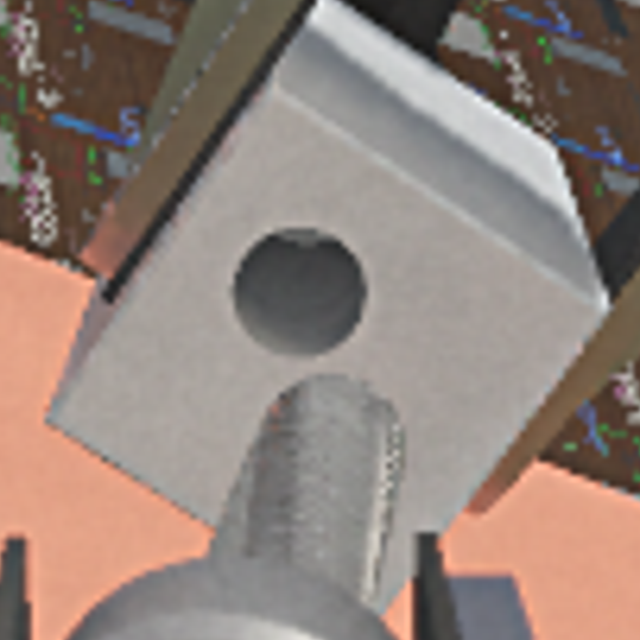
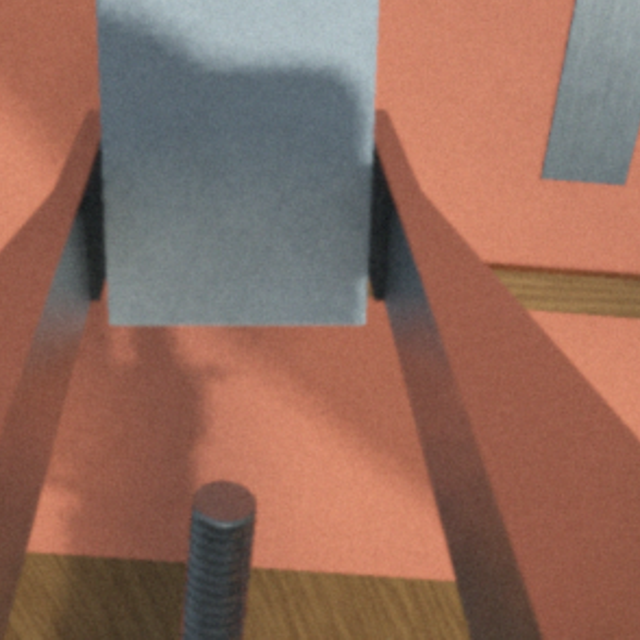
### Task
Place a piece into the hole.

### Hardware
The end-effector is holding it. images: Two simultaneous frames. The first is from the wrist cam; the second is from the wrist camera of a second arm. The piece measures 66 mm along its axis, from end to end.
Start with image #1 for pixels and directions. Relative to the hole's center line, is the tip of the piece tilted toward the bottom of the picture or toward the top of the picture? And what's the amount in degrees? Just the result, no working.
Down, 3 degrees
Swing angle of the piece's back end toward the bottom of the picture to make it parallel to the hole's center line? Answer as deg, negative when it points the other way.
+3
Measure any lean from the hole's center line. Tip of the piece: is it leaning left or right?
Right.
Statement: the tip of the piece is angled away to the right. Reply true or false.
true
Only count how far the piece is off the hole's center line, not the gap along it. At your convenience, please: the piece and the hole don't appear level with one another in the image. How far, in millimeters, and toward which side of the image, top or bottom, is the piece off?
Toward the bottom, 1.4 mm
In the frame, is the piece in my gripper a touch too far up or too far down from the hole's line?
down
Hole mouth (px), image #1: (299, 293)
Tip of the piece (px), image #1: (332, 442)
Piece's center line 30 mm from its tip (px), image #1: (289, 578)
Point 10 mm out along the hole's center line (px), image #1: (296, 326)
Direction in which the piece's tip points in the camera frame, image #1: [0.15, -0.30, 0.94]
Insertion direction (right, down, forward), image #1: [0.07, -0.35, 0.93]
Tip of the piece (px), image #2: (225, 500)
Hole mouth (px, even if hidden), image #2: (201, 284)
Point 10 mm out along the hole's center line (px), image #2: (201, 349)
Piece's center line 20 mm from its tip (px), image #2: (214, 610)
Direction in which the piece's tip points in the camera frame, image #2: [0.09, -0.96, -0.27]
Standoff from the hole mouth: 34.6 mm
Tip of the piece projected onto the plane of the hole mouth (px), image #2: (224, 285)
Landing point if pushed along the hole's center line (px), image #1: (336, 311)
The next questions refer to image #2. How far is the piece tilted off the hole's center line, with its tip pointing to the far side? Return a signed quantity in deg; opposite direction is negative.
0
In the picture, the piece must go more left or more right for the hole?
More left
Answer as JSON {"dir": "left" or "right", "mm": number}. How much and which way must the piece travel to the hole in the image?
{"dir": "left", "mm": 3.2}
